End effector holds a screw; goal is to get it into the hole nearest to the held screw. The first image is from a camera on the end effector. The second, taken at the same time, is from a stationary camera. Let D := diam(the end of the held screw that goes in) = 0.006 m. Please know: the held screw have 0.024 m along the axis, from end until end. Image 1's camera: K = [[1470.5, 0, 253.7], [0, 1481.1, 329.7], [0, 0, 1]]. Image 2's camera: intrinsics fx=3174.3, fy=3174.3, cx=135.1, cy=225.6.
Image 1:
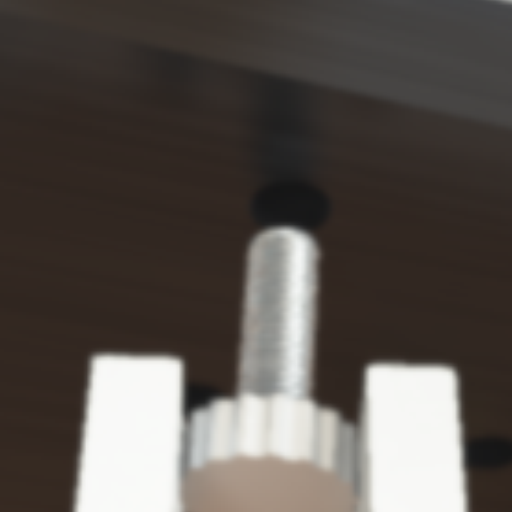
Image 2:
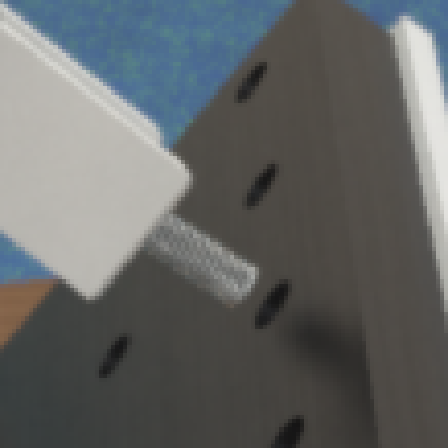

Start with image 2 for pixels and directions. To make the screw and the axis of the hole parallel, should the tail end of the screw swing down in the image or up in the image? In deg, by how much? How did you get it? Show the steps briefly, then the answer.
Tip at [243, 288]
10 mm back along its center line: [180, 246]
If it were straight, that would be at [181, 246]
The difference has a component of 0.2 px up in the image
At about 7.87 px/mm, that's 0.2 / 7.87 = 0.0 mm
Its tail end leans asin(0.0 / 10) = 0° that way
=> 0°
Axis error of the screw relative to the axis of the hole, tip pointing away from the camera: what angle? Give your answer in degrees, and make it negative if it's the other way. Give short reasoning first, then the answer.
If it were straight, the screw would be seen about 71° from end-on
It's seen about 74° from end-on
Its tail end leans 74 - 71 = 3° away from the camera, so its tip points towards the camera
=> -3
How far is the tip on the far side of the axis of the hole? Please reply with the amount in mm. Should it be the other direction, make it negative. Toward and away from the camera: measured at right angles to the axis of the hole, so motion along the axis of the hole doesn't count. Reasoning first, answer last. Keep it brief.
Image 2: tip at [243, 288], hole at [272, 304]
Image 1: tip at [284, 249], hole at [290, 208]
Let g be the gap along the axis, d the offset away from image 2's camera, and s the offset downward in image 2
s ≈ 0.2 mm
In image 2 it looks 4.2 mm out along the axis: 0.94 g + 0.33 d = 4.2
In image 1 it looks -0.5 mm across the axis (right is positive): -1.0 d + 0.09 s = -0.5
Solving: g = 4.3 mm, d = 0.5 mm
=> 0.5
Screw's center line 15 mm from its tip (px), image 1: [274, 397]
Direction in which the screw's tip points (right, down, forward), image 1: [0.07, -0.82, 0.57]
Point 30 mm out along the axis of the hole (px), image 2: [84, 179]
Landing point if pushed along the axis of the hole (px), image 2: [270, 305]
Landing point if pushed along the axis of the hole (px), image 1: [284, 210]
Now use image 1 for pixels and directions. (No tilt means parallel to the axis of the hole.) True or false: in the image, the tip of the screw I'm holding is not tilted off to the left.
True
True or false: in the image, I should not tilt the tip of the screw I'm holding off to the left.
False
